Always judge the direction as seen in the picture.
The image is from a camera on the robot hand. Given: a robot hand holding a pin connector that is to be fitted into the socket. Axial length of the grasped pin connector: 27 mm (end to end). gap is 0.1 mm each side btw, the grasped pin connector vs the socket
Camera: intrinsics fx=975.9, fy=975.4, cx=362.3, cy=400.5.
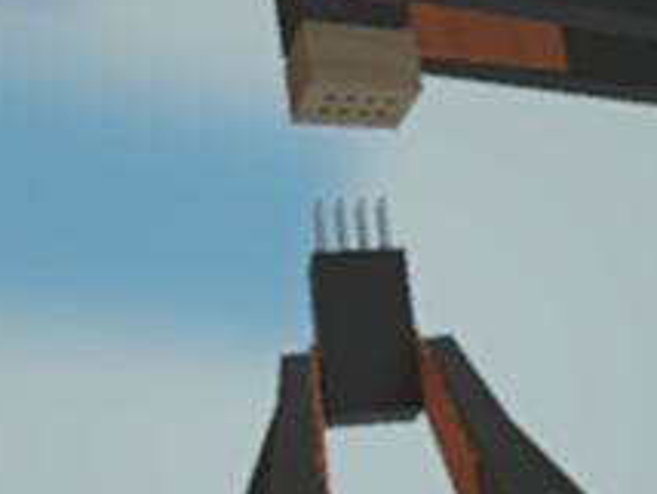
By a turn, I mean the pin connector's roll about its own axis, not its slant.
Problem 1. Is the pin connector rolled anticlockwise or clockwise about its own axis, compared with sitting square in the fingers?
Clockwise
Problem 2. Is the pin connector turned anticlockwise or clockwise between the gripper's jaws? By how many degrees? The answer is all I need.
7.9° clockwise
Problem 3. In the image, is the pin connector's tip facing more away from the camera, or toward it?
Away
